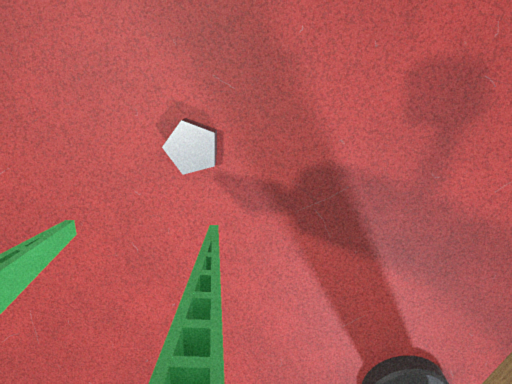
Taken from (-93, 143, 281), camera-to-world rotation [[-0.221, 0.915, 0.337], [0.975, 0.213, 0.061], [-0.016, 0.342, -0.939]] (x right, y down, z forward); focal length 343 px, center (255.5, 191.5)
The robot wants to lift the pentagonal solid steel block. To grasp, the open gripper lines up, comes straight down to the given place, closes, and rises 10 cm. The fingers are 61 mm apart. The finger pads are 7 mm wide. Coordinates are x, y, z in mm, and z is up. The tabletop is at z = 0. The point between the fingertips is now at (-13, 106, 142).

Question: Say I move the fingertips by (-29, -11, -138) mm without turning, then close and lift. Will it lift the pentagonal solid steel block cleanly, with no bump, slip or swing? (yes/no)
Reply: no
